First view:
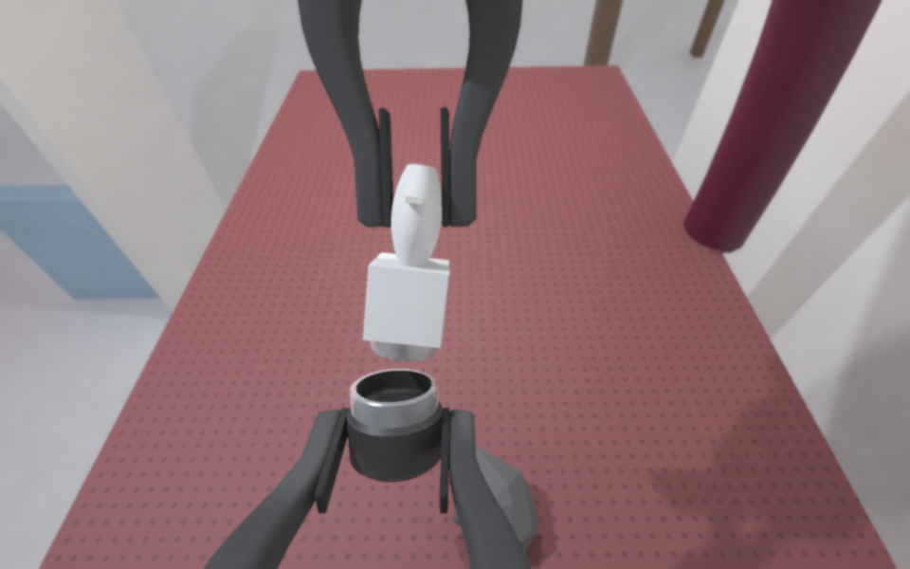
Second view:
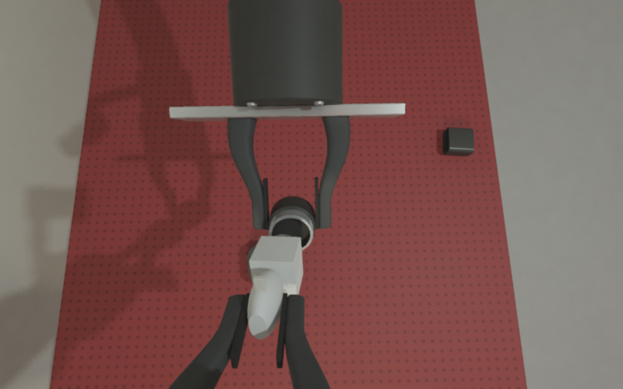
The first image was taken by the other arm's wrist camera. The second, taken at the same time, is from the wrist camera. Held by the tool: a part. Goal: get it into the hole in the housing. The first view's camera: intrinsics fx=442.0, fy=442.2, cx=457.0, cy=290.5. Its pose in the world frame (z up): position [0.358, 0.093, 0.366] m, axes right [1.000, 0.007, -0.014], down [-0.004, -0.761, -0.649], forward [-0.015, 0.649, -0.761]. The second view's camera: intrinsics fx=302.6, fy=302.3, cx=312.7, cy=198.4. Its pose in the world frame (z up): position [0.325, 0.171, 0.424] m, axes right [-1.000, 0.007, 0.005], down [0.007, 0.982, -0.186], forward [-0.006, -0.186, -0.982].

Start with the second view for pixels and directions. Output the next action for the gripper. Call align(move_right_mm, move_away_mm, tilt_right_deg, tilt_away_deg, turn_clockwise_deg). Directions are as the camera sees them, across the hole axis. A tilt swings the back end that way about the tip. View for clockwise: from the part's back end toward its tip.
align(2.7, -2.8, 7, -1, 0)
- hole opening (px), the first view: (394, 384)
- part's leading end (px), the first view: (404, 349)
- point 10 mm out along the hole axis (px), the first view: (393, 353)
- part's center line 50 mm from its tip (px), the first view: (420, 179)
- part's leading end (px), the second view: (284, 248)
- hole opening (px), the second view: (291, 234)
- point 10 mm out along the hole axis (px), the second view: (290, 244)
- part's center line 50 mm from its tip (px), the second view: (260, 320)
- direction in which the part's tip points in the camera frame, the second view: [0.12, -0.44, 0.89]
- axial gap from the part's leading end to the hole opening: 10.5 mm
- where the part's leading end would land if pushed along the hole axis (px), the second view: (286, 238)
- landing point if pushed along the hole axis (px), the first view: (405, 381)
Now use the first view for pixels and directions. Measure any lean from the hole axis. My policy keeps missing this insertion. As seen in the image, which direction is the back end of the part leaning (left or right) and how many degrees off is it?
Right, 7 degrees
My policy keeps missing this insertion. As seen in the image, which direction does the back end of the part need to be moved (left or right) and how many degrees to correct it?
Left, 7 degrees
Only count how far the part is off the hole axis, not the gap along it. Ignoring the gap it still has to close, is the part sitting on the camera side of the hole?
No
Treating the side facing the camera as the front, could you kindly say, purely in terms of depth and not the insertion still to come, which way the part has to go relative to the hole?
Toward the front
